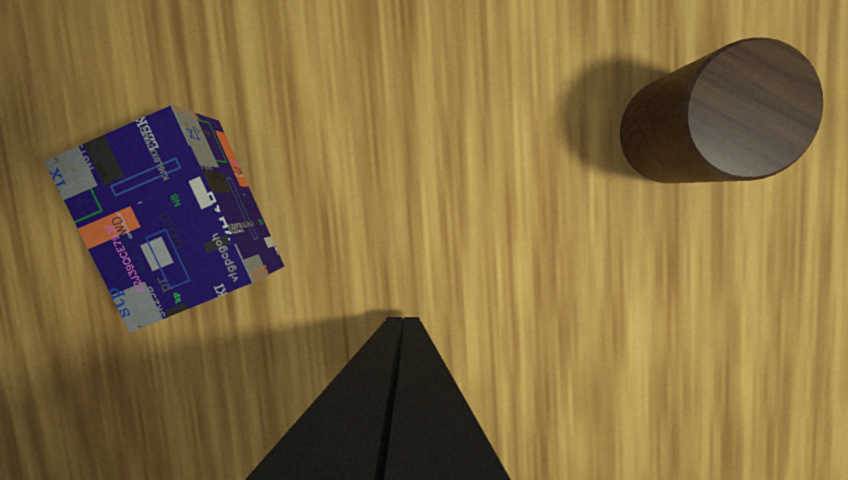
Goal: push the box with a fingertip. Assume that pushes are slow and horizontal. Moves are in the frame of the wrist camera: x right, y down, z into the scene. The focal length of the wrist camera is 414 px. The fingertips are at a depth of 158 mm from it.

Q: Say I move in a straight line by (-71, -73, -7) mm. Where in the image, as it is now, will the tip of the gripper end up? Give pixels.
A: (206, 131)

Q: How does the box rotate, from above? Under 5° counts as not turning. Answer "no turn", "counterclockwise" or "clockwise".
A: counterclockwise
